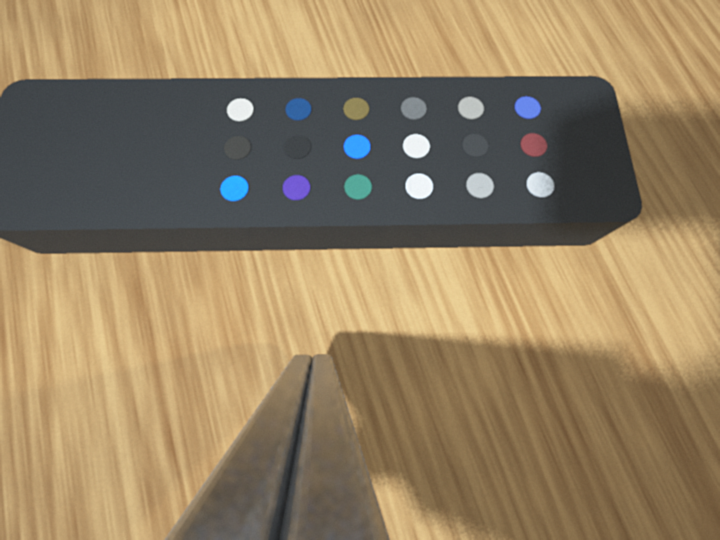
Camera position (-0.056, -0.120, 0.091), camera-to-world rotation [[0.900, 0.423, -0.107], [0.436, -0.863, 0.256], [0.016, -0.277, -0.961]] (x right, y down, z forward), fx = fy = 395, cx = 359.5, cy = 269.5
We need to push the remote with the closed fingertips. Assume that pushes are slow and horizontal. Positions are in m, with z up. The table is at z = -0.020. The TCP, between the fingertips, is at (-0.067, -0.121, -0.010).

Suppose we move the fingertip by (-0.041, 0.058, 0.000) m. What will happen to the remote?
It slides, and turns clockwise by about 20° (seen from above).

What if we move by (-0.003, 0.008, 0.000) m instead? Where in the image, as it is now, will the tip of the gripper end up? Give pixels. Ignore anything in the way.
(318, 330)
